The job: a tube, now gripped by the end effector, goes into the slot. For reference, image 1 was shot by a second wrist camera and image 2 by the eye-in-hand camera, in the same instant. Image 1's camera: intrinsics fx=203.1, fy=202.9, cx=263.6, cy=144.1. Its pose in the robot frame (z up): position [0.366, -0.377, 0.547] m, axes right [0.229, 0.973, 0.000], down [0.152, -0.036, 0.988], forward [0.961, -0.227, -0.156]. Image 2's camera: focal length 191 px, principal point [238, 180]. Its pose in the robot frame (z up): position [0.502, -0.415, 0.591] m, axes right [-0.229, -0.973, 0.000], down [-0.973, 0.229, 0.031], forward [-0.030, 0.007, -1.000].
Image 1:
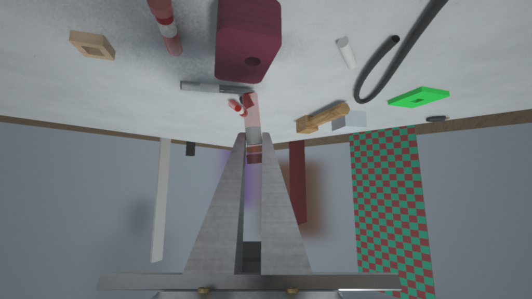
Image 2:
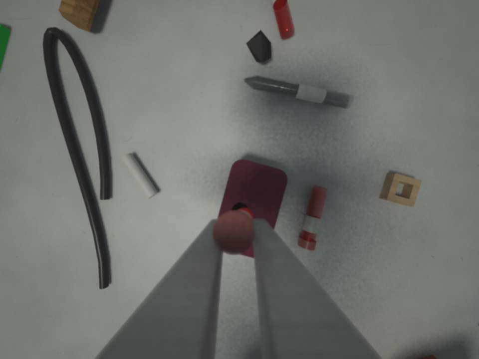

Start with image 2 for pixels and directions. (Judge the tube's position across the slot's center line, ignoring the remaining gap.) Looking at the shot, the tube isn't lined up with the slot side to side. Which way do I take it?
Left
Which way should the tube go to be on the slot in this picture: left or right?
left
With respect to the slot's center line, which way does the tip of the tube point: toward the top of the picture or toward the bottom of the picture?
down
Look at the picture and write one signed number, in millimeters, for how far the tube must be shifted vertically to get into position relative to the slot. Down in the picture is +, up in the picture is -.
+0.9 mm
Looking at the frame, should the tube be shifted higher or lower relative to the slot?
Lower
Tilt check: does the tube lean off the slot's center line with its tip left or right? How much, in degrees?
5 degrees right
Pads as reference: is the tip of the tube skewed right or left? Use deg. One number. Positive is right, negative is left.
5
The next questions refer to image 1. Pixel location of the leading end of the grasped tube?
[249, 94]
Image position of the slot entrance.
[252, 61]
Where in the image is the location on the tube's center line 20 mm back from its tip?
[252, 126]
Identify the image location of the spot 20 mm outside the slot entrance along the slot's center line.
[252, 91]
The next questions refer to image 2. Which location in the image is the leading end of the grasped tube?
[243, 217]
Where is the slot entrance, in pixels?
[240, 210]
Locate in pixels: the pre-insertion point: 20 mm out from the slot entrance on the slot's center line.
[240, 218]
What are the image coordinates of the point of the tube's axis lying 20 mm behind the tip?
[240, 222]
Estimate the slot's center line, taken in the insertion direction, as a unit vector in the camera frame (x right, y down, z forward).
[0.00, -0.03, 1.00]
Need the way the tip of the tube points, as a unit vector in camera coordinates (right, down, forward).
[0.10, 0.09, 0.99]
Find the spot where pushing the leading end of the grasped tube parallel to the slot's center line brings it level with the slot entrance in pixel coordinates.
[242, 209]
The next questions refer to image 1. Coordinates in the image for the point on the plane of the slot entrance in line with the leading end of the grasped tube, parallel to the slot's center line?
[250, 62]
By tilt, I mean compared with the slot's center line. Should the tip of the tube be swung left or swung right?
It should be swung right.
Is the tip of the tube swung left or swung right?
It's swung left.
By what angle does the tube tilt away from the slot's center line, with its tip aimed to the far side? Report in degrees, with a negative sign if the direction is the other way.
-7
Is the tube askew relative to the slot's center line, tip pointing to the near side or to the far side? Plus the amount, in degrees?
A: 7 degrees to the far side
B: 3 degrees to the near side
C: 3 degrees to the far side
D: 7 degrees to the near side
D
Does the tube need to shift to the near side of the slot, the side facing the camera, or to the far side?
near
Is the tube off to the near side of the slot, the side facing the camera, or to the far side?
far
